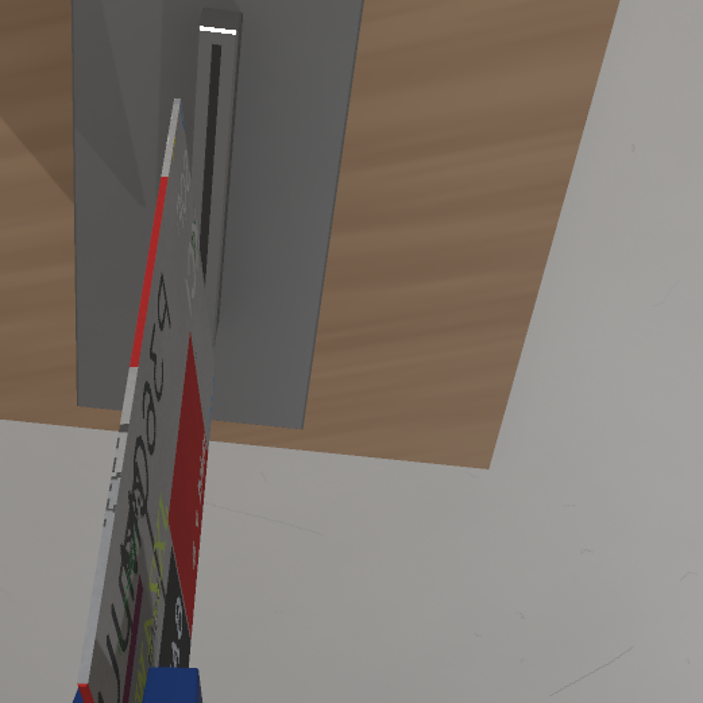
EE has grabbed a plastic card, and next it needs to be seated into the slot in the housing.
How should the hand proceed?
Swing the plastic card's rear end 3 deg to the left and 7 deg toward the viewer, pivoting on its tip. Turn it 8 deg clockwise, as seen from its rear end. Then slide it straight in.
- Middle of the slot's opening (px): [206, 203]
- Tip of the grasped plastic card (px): [197, 249]
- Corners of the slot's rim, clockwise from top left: [211, 49], [221, 50], [202, 333], [193, 332]
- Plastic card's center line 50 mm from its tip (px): [164, 519]
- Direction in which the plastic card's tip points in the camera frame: [-0.01, -0.70, 0.72]
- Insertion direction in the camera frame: [0.01, -0.59, 0.81]
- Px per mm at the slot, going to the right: 6.2
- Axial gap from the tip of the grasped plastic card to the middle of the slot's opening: 14 mm
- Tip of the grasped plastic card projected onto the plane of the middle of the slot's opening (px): [206, 204]
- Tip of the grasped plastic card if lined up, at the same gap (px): [196, 249]
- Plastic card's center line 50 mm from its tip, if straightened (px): [147, 480]
